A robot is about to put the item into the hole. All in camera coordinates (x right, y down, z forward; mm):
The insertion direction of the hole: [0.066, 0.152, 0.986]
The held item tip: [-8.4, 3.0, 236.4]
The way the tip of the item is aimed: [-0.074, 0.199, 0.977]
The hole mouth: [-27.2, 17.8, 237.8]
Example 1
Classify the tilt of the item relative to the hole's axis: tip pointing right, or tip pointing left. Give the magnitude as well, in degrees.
Left, 8.0°
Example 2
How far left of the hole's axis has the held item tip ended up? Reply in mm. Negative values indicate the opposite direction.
-19
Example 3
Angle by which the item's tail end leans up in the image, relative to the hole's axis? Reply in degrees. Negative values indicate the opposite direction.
2.8
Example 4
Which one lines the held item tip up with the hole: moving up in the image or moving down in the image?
Down
